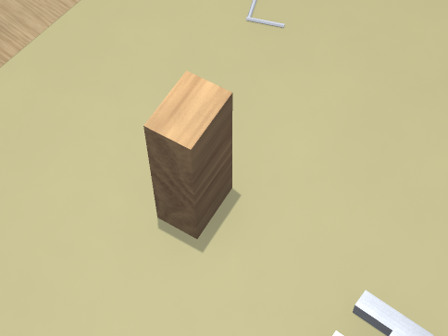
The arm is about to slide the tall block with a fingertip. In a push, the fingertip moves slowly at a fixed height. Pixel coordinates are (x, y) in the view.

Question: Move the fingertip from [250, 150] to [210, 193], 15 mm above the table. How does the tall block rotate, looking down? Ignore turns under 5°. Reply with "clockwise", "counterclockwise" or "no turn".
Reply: clockwise
